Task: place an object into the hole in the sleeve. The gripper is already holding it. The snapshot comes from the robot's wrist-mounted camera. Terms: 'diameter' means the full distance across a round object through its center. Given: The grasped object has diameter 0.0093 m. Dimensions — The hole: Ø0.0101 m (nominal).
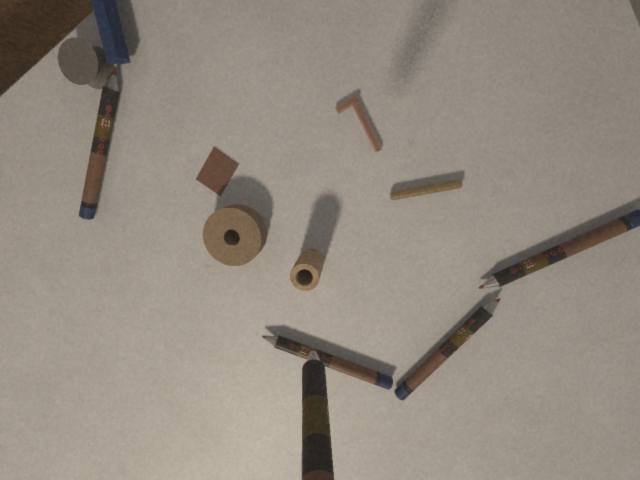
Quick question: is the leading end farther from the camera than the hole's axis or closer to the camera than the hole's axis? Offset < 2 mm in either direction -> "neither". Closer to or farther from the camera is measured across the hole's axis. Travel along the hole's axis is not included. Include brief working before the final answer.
Leading end at (312, 348), hole at (304, 277)
Gap along the axis ≈ 60.3 mm
Pushed straight in, it lands at (324, 292)
Its miss has a component of 8.8 px farther from the camera
Scale that way ≈ 1.52 px/mm
Offset = 8.8 / 1.52 = 5.8 mm
Answer: farther

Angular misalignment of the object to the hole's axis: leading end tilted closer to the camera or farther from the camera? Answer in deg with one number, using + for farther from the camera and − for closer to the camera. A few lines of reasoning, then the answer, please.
Leading end at (312, 348)
50 mm back along its center line: (317, 465)
If it were straight, that would be at (292, 446)
The difference has a component of 13.5 px farther from the camera
At about 2.7 px/mm, that's 13.5 / 2.7 = 5.0 mm
Its tail end leans asin(5.0 / 50) = 6° that way, so its leading end points closer to the camera
Answer: -6

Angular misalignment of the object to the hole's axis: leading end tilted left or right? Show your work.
Leading end at (312, 348)
50 mm back along its center line: (317, 465)
If it were straight, that would be at (292, 446)
The difference has a component of 30.8 px right
At about 3.41 px/mm, that's 30.8 / 3.41 = 9.0 mm
Its tail end leans asin(9.0 / 50) = 10° that way, so its leading end points left
Answer: left

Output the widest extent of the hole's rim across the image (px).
16 px

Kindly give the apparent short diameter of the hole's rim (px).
15 px

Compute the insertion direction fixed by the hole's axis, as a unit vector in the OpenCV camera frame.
[0.10, -0.25, 0.96]

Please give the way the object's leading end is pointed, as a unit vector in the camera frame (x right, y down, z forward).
[-0.05, -0.39, 0.92]
